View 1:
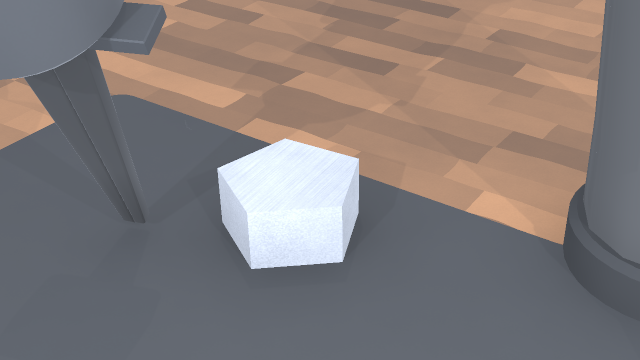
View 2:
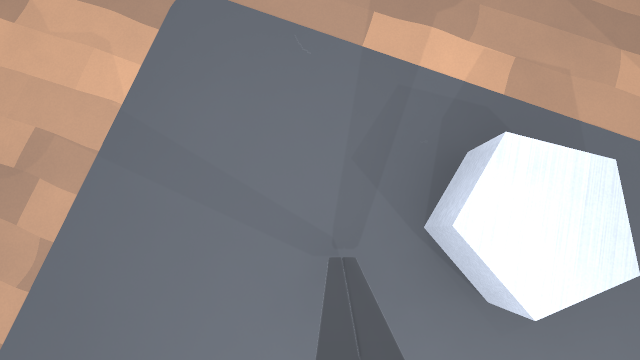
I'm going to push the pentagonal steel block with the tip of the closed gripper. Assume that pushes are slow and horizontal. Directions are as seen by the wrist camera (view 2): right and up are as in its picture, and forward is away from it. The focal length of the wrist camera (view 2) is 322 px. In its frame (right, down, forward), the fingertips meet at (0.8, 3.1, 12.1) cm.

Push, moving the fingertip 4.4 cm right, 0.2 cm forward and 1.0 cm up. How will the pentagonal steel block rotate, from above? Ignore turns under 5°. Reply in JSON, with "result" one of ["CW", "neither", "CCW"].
{"result": "neither"}

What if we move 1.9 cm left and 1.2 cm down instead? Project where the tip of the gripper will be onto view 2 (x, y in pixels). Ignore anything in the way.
(290, 293)

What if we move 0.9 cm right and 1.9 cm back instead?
(373, 277)

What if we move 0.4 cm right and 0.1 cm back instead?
(352, 263)

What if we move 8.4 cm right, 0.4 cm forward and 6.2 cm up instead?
(557, 98)
